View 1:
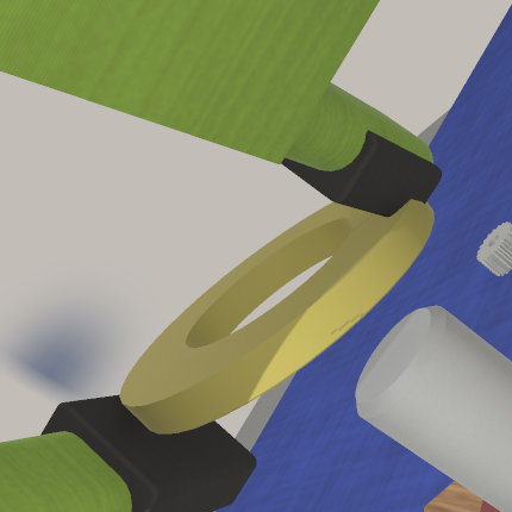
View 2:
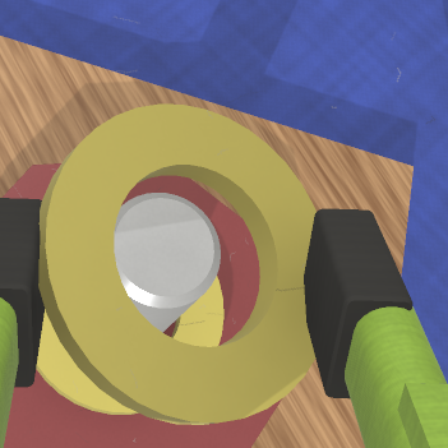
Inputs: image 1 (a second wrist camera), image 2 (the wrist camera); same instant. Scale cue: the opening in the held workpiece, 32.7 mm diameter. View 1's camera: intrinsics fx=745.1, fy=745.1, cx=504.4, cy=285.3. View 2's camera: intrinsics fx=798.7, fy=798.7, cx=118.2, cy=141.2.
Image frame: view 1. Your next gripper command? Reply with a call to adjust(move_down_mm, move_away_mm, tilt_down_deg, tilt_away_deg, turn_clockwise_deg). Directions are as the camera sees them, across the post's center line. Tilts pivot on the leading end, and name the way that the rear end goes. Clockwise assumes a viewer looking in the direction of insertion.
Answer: adjust(-3.5, 8.6, 14, 4, 0)
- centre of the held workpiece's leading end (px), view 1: [292, 306]
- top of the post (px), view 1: [392, 354]
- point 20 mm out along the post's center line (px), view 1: [306, 291]
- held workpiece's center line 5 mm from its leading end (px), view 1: [273, 283]
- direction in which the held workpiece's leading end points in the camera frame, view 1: [0.52, 0.76, 0.39]
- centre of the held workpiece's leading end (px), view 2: [183, 260]
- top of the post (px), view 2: [164, 246]
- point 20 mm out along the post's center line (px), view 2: [186, 215]
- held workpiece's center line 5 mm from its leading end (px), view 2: [196, 253]
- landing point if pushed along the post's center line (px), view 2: [159, 288]
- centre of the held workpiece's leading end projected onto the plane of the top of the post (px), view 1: [393, 378]
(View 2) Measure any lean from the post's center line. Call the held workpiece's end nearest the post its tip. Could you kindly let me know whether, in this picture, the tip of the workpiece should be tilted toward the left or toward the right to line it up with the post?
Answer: The tip should be tilted toward the right.
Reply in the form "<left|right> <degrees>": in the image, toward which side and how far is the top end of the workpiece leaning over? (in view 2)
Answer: right 15
